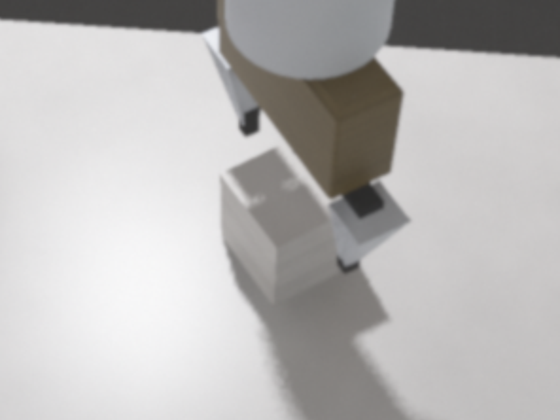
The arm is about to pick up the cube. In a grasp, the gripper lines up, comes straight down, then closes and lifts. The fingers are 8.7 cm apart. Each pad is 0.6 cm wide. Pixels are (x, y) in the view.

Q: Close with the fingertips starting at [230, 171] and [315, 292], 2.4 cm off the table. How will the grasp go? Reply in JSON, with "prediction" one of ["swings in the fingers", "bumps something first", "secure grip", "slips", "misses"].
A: {"prediction": "secure grip"}
